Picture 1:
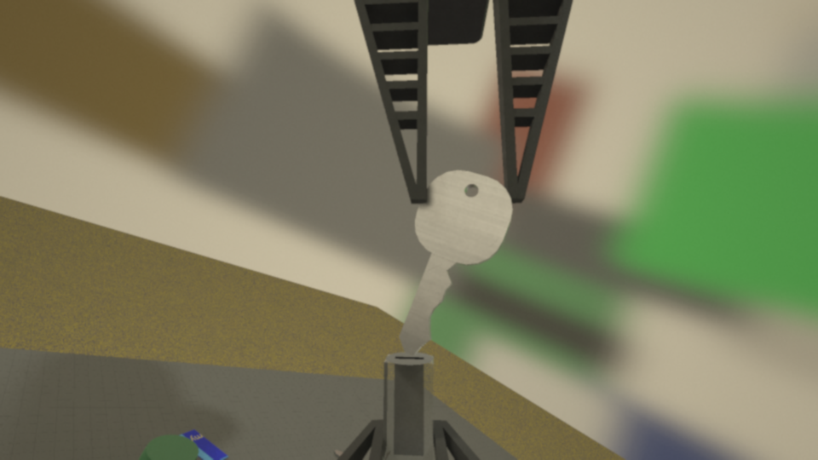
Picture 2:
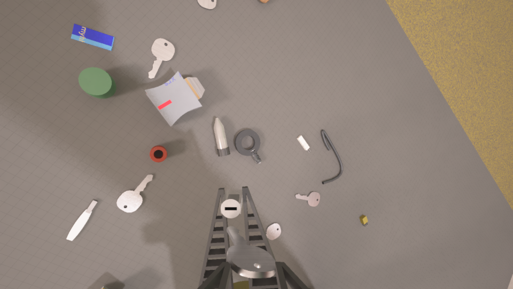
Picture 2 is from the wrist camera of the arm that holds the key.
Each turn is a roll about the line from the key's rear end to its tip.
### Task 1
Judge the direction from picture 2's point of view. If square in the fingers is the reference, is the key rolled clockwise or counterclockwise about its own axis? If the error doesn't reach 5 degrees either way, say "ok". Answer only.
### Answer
clockwise
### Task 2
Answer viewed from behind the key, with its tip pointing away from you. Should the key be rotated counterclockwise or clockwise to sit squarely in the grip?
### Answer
counterclockwise
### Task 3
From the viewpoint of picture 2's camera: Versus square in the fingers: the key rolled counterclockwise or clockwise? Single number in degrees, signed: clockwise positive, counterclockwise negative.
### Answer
14
